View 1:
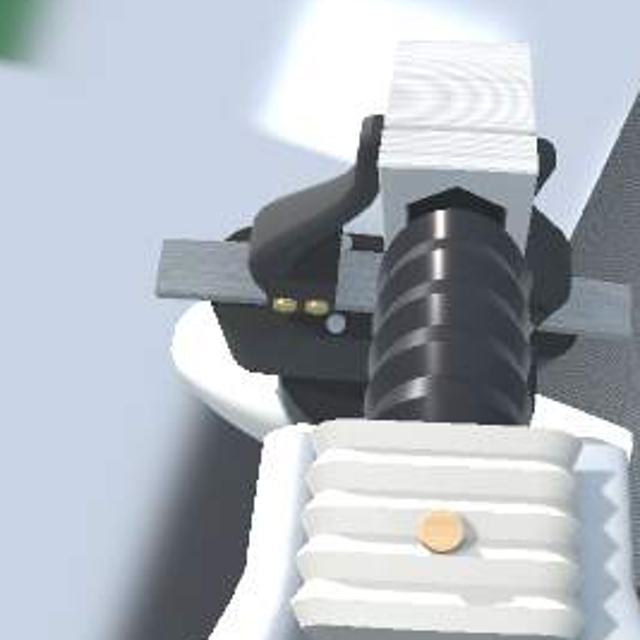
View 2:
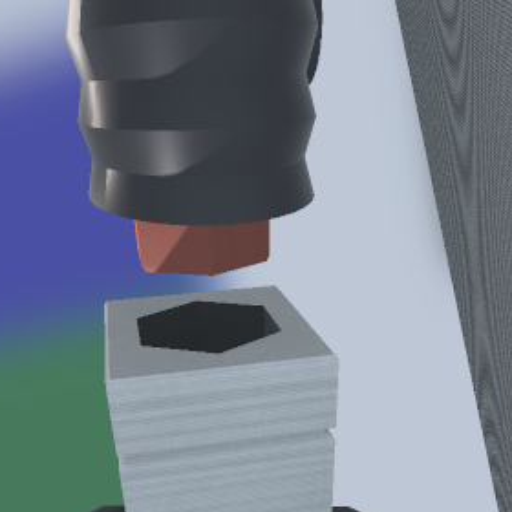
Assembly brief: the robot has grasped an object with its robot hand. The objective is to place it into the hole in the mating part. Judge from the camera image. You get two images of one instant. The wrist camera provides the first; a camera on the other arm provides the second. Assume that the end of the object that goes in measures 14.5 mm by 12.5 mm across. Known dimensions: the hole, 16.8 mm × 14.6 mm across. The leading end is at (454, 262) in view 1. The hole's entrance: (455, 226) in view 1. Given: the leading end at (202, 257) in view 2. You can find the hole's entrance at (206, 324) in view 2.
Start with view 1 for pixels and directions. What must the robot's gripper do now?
It's lined up and straight, so push it straight in.
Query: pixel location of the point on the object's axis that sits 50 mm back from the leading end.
(438, 621)
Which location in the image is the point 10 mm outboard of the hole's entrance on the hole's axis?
(453, 278)
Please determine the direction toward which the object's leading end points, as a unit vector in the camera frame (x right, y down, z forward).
[0.05, -0.92, 0.40]
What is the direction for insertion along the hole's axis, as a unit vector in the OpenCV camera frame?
[0.05, -0.92, 0.40]
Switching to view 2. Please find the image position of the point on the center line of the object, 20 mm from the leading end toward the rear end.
(186, 23)
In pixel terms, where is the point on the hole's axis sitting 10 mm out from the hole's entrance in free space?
(200, 228)
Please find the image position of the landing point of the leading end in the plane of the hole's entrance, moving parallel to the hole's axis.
(206, 324)
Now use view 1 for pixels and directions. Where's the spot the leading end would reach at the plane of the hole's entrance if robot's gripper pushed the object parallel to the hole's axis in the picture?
(455, 226)
